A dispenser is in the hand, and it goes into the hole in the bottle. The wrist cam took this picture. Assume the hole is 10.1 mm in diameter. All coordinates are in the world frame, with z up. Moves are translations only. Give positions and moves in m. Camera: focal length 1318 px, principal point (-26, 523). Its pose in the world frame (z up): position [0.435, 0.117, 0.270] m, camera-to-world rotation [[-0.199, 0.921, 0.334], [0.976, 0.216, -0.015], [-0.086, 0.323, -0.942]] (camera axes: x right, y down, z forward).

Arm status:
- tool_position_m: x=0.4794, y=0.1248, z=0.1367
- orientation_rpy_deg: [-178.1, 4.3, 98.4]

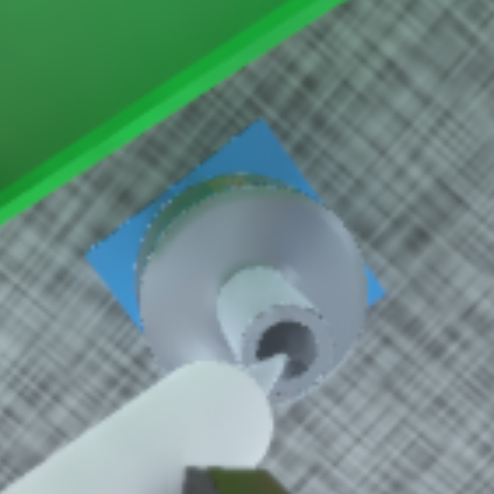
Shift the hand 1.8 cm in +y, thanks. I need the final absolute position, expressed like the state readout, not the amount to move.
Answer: x=0.4794, y=0.1428, z=0.1367
